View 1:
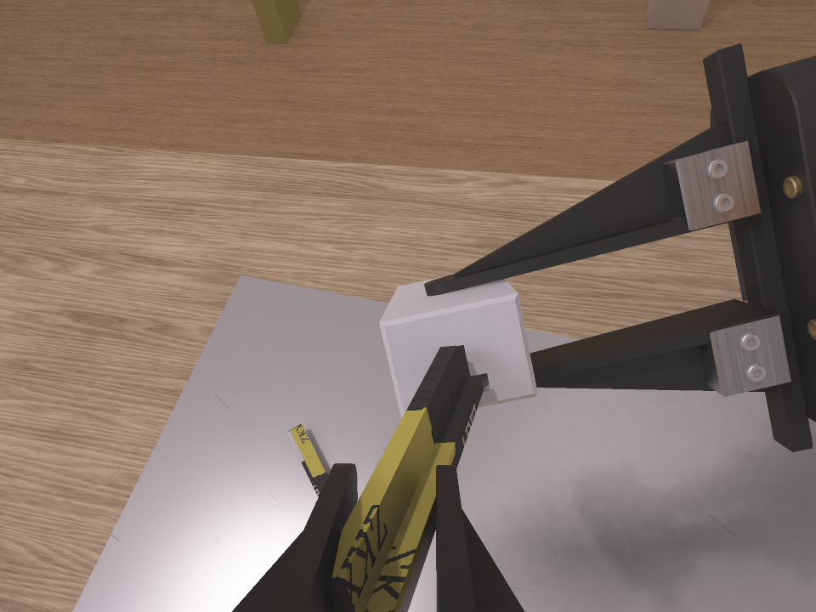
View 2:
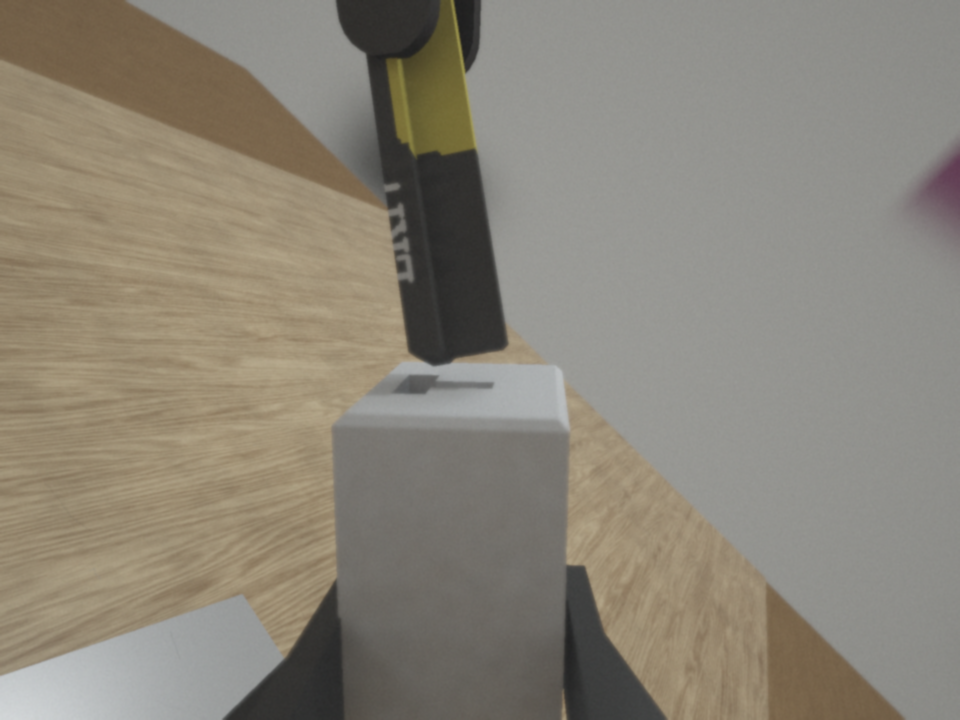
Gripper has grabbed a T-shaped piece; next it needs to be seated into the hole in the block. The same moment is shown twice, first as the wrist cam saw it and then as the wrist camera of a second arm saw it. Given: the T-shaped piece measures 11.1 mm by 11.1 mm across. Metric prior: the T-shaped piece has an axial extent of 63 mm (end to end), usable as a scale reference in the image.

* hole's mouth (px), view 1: (460,371)
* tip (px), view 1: (454,367)
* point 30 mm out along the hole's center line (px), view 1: (467,418)
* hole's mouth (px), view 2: (446,384)
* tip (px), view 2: (463,356)
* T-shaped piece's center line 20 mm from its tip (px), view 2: (439,199)
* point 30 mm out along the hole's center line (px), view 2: (445,125)
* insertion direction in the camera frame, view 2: [0.00, 0.98, 0.18]
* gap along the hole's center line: 3 mm
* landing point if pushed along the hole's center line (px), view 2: (463,383)
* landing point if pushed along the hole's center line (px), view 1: (454,363)
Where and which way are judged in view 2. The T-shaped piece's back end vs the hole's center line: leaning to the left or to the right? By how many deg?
8.4° left
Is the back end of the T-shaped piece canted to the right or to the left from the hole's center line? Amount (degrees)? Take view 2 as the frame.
8.4° left
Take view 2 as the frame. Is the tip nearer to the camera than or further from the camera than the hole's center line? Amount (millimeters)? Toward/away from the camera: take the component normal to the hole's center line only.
1 mm further
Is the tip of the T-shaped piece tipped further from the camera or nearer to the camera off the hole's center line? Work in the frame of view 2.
nearer
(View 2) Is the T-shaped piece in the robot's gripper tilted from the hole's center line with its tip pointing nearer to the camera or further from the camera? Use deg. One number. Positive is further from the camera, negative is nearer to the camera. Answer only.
-18.3
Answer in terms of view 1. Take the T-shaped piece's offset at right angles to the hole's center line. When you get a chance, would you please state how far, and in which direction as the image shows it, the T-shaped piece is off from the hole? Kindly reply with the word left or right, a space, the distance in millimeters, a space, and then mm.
left 1 mm
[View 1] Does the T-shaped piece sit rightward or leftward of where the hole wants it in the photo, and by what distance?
Leftward, 1 mm
